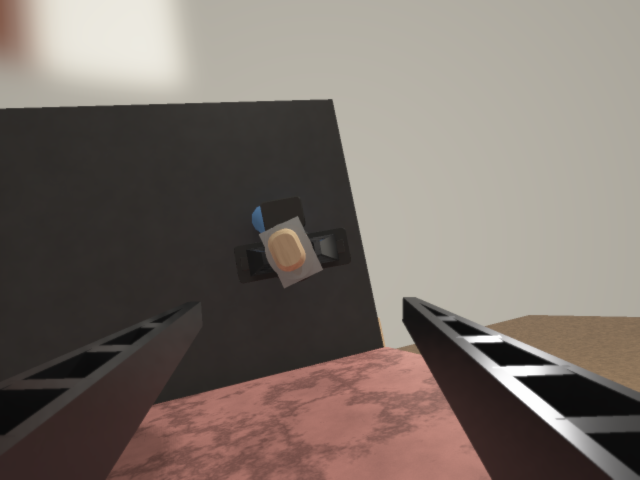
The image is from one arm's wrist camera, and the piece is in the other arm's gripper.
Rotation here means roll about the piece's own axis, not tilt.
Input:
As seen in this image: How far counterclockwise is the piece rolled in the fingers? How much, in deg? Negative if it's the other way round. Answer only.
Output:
15
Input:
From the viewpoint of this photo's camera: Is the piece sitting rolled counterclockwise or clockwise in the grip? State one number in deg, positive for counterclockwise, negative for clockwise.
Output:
15
